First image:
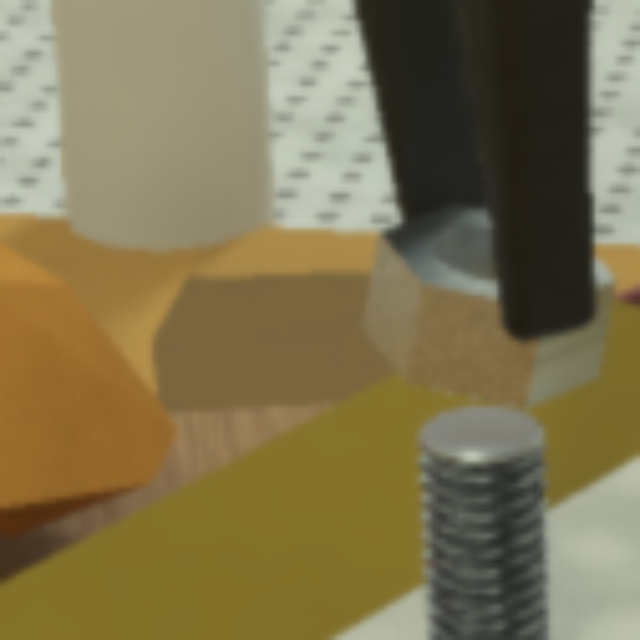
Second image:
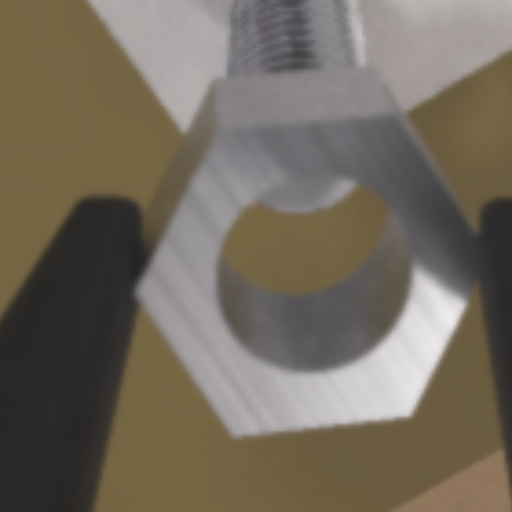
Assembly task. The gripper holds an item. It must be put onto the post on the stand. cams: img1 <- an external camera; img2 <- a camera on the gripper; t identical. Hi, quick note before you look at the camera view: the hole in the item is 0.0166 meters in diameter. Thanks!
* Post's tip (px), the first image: (481, 430)
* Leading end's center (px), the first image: (479, 355)
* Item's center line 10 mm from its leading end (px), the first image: (492, 281)
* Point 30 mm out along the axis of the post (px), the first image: (475, 205)
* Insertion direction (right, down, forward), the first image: [0.06, 0.94, 0.33]
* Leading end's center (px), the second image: (299, 206)
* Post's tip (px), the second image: (297, 147)
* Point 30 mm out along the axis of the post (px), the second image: (302, 352)
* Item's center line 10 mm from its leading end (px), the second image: (310, 255)
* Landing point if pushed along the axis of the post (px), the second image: (298, 147)
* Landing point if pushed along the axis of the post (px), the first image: (481, 430)
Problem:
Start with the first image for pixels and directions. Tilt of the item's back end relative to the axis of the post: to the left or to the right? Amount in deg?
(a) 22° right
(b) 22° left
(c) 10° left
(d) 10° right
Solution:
d
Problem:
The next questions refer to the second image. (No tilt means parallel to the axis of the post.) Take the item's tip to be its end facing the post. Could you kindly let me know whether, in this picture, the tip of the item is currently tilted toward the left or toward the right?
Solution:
The tip is tilted toward the left.
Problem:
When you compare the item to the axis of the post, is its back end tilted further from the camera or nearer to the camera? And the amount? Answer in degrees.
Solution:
9° nearer
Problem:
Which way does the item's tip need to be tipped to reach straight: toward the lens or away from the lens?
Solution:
Toward the lens, by 9°.
